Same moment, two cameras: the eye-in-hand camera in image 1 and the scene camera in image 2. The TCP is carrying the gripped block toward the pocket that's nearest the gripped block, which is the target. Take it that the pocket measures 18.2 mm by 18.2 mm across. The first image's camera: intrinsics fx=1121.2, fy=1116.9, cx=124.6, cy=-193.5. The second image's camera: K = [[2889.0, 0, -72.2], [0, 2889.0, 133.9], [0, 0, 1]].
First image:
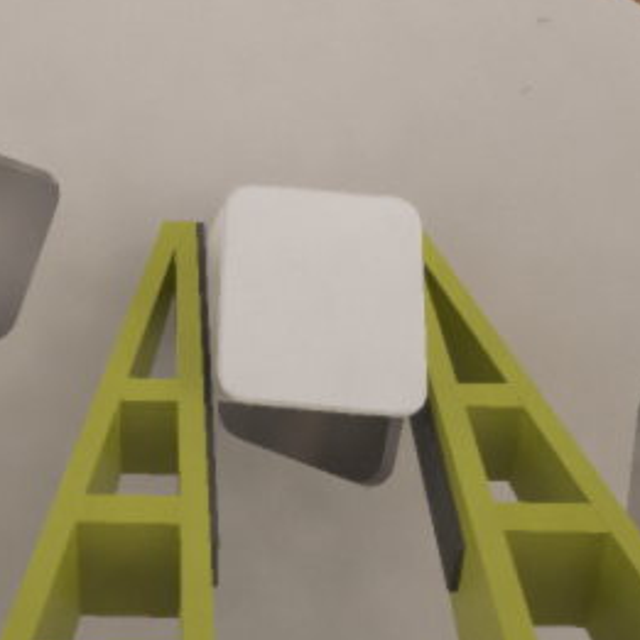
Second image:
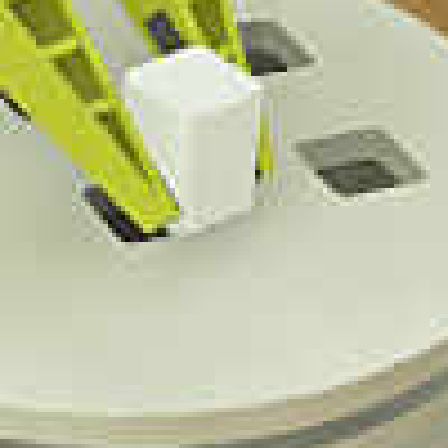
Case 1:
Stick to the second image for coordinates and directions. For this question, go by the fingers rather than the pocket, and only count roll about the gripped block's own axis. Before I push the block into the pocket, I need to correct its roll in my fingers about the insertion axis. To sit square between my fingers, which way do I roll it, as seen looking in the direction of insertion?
Counterclockwise

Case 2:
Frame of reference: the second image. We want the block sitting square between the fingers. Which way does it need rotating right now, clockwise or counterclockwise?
It needs rotating counterclockwise, by 4°.

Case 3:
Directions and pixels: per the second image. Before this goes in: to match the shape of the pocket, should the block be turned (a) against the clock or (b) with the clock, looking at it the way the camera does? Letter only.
b

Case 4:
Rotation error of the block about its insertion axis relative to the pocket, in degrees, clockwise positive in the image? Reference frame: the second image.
-14

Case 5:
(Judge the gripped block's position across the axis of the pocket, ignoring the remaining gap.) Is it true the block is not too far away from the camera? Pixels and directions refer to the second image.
Yes

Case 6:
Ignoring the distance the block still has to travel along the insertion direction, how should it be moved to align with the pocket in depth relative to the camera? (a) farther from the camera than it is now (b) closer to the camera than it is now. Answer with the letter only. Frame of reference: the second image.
a

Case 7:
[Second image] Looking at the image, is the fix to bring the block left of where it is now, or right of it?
The fix is to bring it left.
